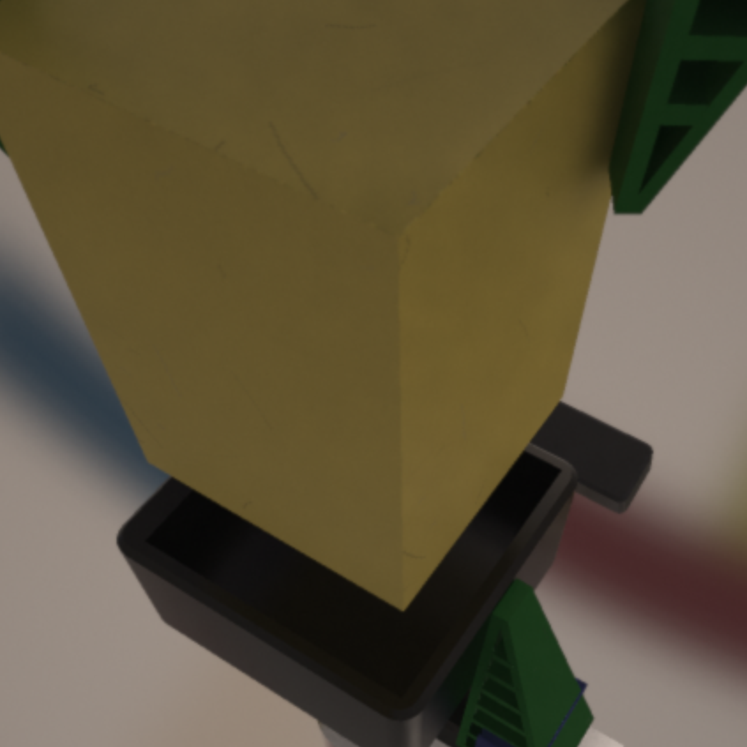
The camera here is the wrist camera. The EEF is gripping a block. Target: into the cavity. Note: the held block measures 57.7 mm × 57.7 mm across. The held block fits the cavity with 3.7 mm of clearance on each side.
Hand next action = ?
It's lined up and straight, so guide it straight in.

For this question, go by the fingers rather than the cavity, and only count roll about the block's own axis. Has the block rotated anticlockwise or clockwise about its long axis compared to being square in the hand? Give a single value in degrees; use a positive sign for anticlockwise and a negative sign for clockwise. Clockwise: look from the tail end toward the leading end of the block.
-32
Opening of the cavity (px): (359, 504)
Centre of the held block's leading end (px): (361, 428)
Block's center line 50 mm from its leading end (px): (342, 193)
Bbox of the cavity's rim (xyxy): [144, 348, 562, 698]
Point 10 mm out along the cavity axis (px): (356, 476)
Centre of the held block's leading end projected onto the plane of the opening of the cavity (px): (366, 496)
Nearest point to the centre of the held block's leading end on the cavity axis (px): (352, 436)
